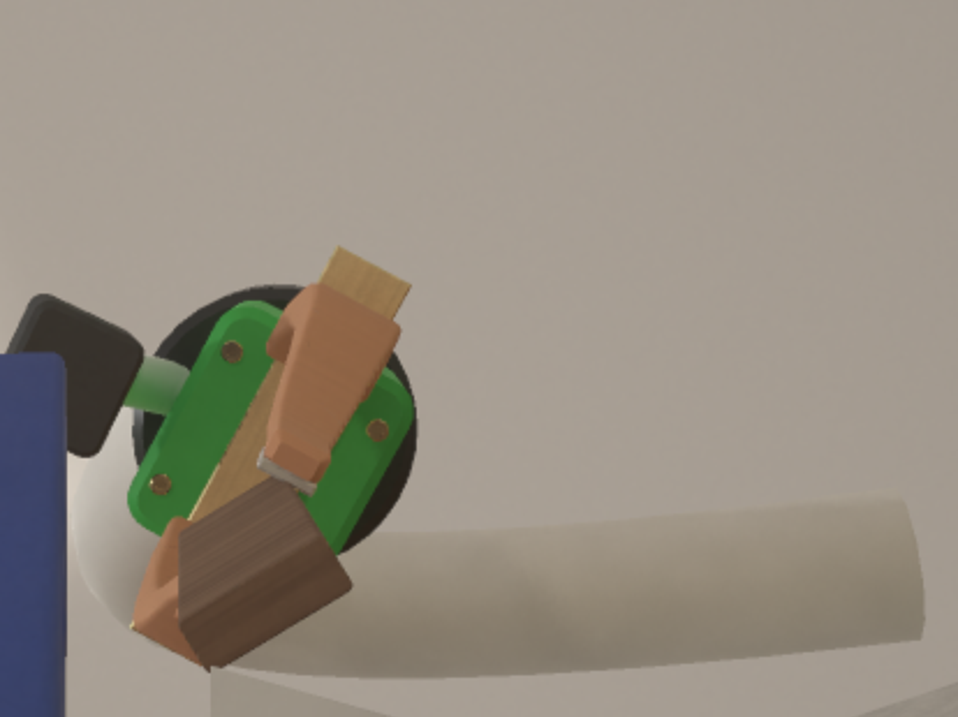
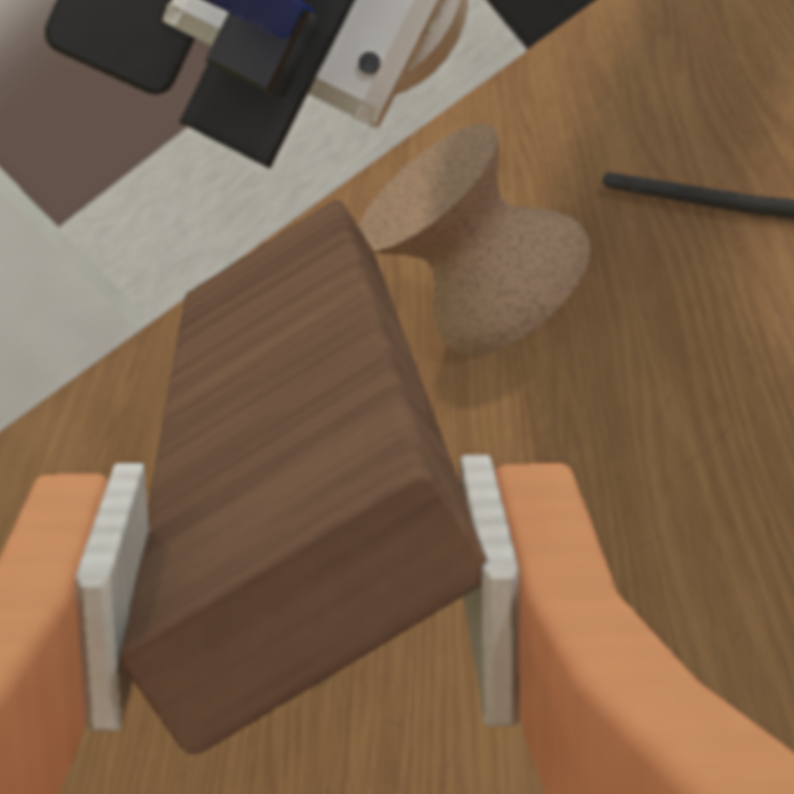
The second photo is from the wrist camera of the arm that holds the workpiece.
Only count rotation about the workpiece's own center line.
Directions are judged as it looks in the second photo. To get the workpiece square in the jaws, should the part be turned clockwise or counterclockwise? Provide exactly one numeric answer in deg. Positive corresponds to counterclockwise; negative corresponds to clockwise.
-30
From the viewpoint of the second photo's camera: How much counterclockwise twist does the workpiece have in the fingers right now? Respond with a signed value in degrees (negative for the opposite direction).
30
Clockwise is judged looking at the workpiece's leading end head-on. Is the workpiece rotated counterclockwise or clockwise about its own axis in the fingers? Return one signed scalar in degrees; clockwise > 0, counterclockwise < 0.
30
